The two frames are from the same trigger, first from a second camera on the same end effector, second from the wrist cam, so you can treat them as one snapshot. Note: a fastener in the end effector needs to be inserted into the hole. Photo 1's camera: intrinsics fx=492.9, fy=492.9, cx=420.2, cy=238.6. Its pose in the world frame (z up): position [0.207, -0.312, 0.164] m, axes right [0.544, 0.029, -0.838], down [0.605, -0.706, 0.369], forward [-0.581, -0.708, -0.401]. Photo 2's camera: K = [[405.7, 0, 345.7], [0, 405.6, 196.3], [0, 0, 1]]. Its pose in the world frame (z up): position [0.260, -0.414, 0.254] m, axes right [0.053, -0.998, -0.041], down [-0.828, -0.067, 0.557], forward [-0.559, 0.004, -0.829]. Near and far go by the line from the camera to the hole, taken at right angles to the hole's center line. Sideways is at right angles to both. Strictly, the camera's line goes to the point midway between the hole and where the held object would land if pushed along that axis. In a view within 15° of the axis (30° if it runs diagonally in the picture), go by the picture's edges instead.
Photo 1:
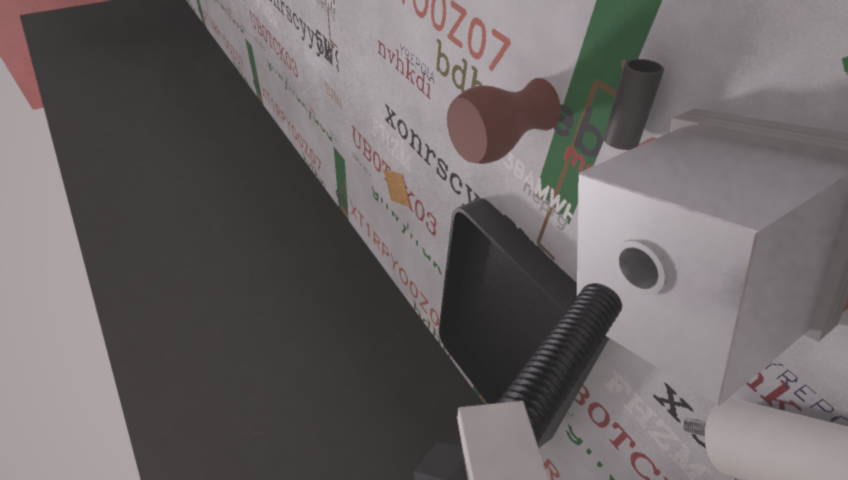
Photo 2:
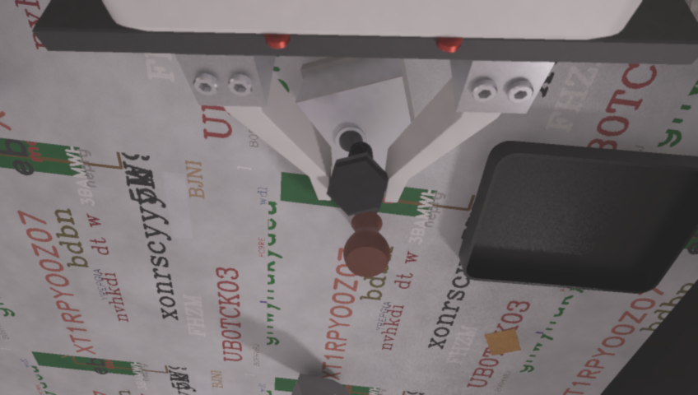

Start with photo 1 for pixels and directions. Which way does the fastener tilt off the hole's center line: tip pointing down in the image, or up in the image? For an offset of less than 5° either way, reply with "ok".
Up
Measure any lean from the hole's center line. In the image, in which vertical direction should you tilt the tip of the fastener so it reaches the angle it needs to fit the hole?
Down
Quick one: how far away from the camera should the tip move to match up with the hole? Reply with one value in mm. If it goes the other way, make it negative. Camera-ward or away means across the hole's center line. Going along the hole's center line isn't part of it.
-5.0
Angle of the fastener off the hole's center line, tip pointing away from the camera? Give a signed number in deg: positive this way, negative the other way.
9
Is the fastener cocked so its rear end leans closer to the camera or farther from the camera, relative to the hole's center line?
Closer
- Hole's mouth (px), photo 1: (637, 268)
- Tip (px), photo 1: (601, 299)
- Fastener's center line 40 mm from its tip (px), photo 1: (530, 402)
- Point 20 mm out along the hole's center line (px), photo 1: (587, 298)
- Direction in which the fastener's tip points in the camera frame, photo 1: [0.62, -0.52, 0.58]
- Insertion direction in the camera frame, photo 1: [0.84, -0.37, 0.40]
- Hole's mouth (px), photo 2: (350, 141)
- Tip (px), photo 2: (361, 152)
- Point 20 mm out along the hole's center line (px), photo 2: (349, 159)
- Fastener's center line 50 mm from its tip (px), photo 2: (358, 174)
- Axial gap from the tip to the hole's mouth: 12.4 mm
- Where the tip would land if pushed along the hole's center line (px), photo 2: (361, 141)
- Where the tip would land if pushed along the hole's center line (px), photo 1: (631, 281)
